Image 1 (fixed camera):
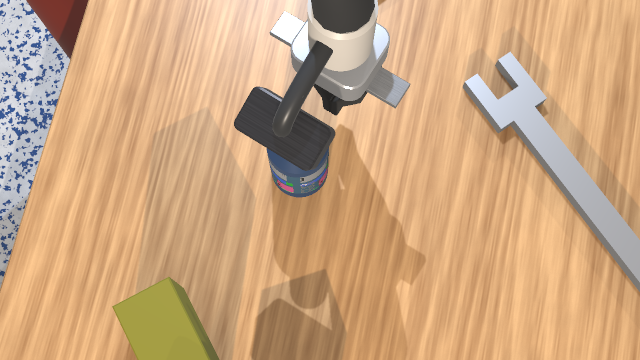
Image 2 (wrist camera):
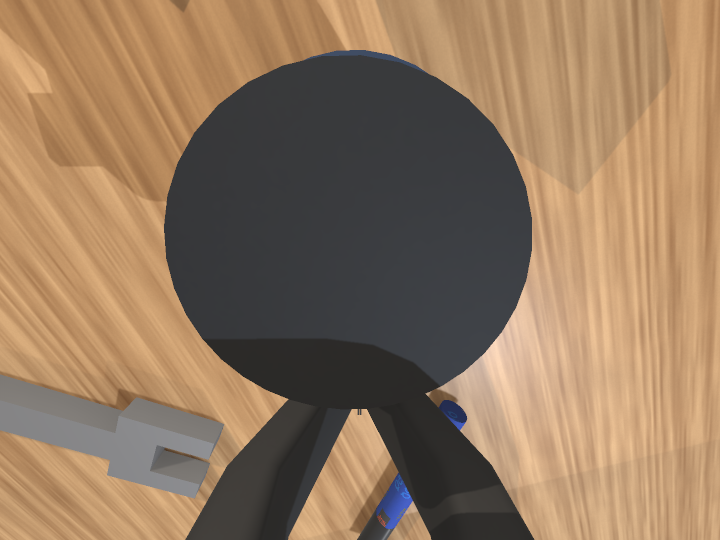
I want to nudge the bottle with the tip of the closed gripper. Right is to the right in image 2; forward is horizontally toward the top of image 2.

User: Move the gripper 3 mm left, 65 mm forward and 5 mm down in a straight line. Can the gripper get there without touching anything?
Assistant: No.
